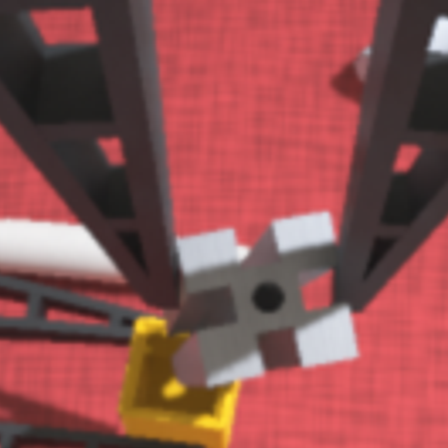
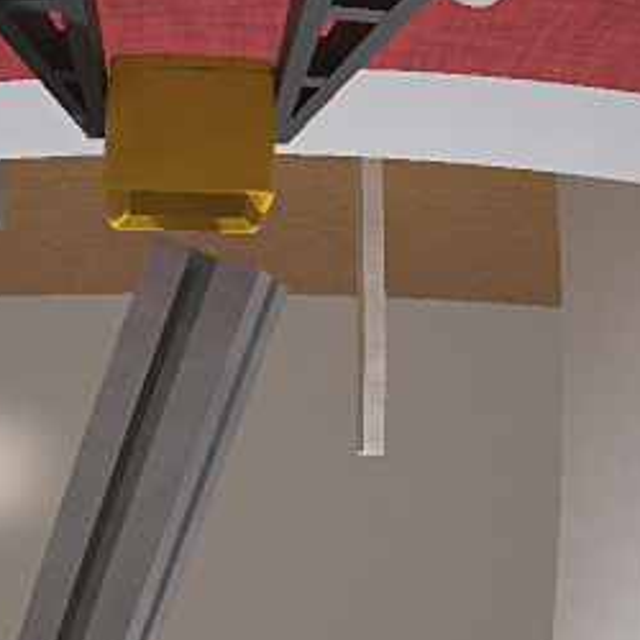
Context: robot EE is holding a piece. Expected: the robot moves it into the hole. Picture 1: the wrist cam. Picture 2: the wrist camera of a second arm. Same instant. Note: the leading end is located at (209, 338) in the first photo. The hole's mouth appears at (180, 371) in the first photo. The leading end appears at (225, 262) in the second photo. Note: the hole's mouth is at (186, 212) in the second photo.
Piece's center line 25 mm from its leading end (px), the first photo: (215, 334)
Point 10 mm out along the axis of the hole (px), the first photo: (178, 357)
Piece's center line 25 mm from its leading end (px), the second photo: (177, 392)
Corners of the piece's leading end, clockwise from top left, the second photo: (155, 234), (260, 268), (289, 288), (195, 257)
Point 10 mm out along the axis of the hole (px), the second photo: (184, 268)
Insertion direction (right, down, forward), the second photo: [0.02, -1.00, -0.08]
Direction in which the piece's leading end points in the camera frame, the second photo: [0.34, -0.92, -0.20]
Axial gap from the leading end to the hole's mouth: 7.3 mm
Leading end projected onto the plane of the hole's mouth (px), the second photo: (226, 222)
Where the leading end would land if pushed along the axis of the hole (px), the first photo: (210, 349)

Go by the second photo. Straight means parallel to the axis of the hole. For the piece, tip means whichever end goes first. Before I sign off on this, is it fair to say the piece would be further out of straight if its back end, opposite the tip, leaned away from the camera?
Yes

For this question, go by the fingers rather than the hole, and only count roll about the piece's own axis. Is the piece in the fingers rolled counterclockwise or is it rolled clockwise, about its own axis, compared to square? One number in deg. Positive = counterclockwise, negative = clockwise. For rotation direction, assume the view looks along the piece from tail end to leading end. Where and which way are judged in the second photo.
+13

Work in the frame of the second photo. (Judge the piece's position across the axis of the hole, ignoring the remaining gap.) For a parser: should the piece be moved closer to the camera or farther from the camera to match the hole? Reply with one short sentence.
It should be moved closer to the camera.

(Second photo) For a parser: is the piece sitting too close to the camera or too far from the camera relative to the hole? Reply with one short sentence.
It is too far from the camera.

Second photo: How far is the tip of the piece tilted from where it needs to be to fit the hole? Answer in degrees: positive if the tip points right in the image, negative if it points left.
+19°

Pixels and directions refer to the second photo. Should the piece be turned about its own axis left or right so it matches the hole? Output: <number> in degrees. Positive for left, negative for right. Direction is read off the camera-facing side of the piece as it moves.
-22

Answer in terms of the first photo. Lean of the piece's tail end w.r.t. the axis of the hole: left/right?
Right

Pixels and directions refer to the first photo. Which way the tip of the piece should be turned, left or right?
It should be turned to the right.

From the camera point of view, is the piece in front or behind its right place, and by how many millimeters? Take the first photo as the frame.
Behind, 5.2 mm

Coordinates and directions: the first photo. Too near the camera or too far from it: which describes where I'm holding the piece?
Too far from it.
